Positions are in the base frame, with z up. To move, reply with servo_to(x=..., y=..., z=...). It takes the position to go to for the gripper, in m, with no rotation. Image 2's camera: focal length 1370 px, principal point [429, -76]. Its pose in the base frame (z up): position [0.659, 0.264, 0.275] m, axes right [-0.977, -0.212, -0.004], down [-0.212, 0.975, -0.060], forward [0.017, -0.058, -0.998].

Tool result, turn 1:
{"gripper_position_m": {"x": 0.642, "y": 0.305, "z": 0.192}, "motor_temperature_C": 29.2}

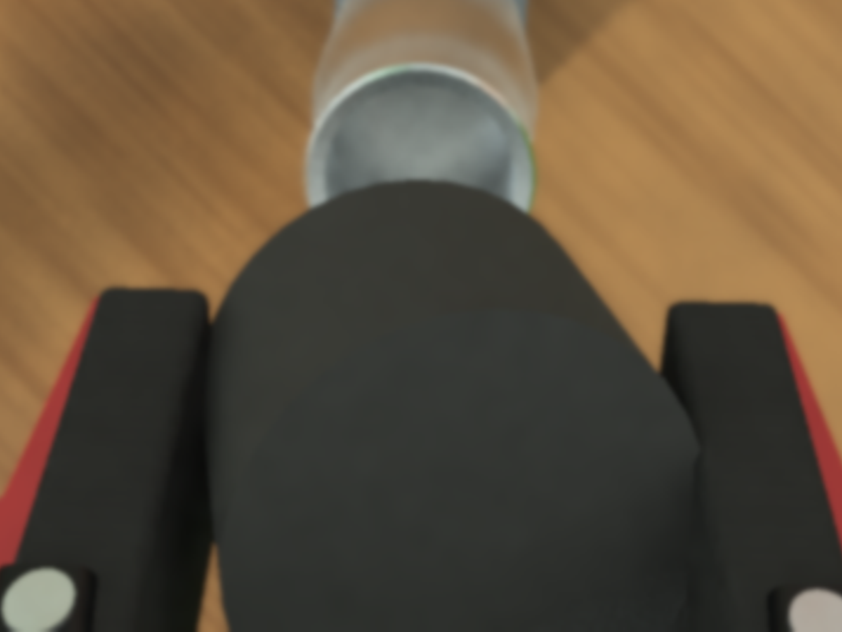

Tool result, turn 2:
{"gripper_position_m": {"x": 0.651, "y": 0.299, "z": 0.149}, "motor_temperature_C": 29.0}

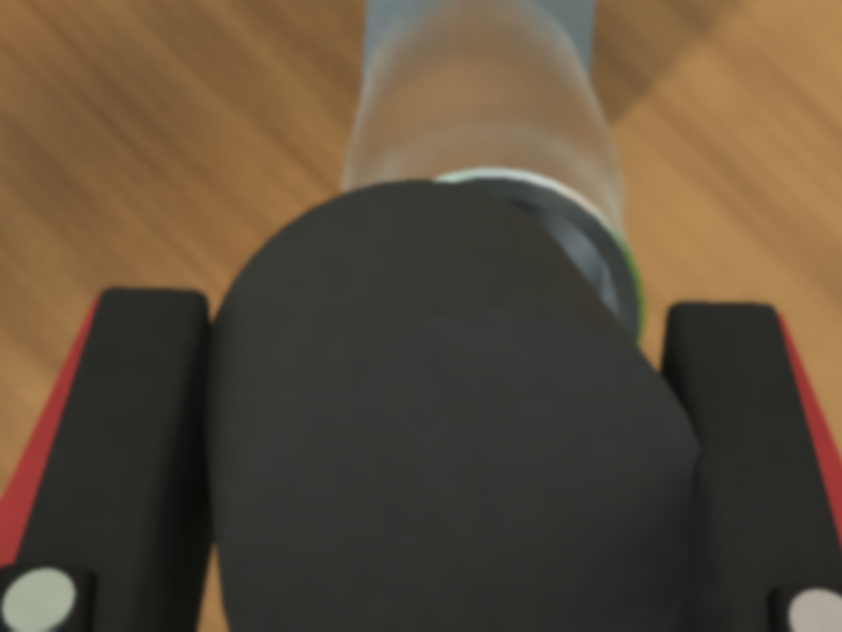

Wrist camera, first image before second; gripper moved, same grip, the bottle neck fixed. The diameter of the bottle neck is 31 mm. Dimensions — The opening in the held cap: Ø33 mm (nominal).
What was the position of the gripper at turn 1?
{"x": 0.642, "y": 0.305, "z": 0.192}
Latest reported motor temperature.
29.0 C
